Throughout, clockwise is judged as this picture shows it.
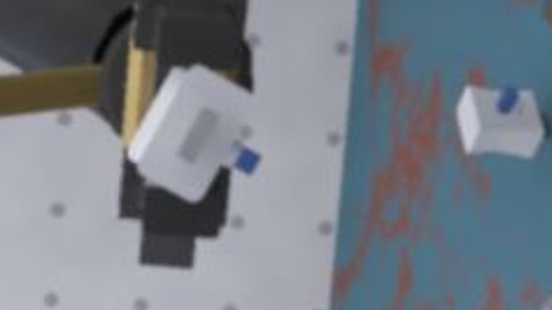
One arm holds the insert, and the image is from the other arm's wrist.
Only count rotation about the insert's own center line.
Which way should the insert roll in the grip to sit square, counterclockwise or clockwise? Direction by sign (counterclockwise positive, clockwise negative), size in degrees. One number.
24.3

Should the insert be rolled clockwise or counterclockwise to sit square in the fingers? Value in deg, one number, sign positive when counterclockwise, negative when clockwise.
24.3

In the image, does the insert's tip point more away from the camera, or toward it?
toward
